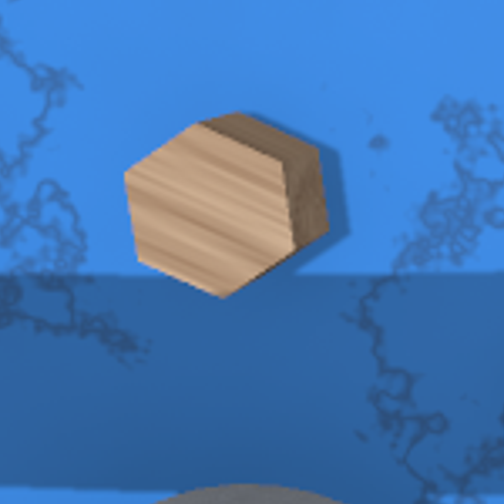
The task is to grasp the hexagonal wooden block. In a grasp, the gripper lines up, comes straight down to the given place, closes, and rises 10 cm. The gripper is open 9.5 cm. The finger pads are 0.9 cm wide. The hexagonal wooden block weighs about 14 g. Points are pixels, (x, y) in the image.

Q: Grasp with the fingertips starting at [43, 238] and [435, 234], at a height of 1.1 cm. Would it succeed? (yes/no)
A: yes
